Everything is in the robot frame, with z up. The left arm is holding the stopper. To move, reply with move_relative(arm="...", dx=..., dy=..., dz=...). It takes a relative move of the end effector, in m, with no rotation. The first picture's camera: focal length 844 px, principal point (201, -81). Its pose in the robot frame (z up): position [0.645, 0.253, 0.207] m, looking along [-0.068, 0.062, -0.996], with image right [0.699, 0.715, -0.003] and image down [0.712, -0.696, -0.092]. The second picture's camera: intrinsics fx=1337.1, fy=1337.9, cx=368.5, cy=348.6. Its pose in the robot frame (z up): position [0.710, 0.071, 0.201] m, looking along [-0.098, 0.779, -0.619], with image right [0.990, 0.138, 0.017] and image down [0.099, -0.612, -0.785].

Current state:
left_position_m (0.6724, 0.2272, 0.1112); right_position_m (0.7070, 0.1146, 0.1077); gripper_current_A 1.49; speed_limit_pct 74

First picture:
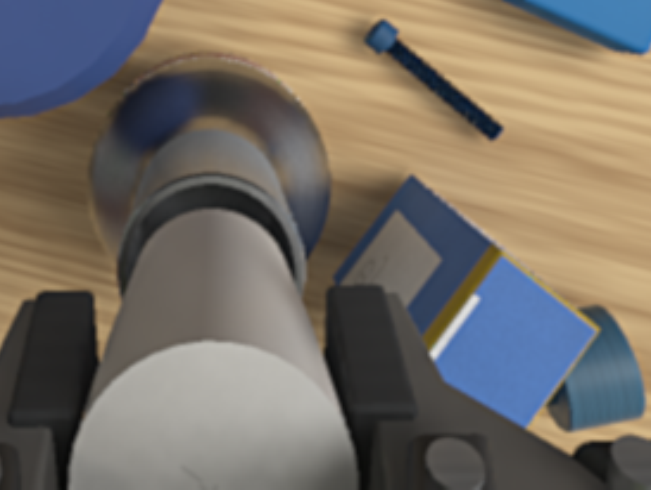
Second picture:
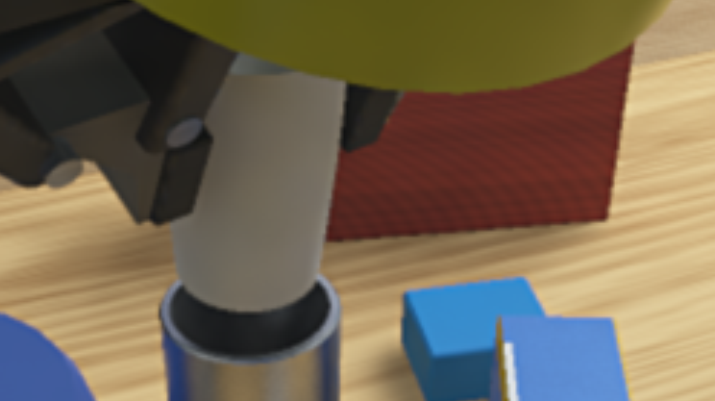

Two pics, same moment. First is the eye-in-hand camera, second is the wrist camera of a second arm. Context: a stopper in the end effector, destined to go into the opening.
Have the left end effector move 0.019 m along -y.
move_relative(arm="left", dx=0.0000, dy=-0.0190, dz=0.0000)
